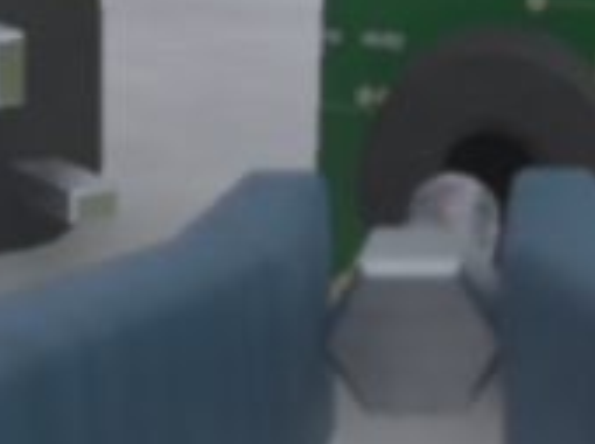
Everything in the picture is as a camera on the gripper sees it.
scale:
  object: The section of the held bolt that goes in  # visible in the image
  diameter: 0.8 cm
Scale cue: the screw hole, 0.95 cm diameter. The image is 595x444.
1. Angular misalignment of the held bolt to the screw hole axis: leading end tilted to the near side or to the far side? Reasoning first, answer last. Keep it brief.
Leading end at (454, 216)
20 mm back along its center line: (427, 298)
If it were straight, that would be at (433, 287)
The difference has a component of 12.9 px to the far side
At about 12.26 px/mm, that's 12.9 / 12.26 = 1.1 mm
Its rear end leans asin(1.1 / 20) = 3° that way, so its leading end points to the near side
So: near side
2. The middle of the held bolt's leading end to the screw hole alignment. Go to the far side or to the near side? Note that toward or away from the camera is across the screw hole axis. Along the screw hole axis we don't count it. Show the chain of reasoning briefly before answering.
Leading end at (454, 216), screw hole at (487, 184)
Gap along the axis ≈ 9.8 mm
Pushed straight in, it lands at (462, 187)
Its miss has a component of 9.9 px to the far side
Scale that way ≈ 10.37 px/mm
Offset = 9.9 / 10.37 = 1.0 mm
So: near side
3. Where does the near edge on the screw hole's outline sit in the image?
(500, 136)
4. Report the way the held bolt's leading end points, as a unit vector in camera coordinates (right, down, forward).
[0.03, -0.33, 0.94]
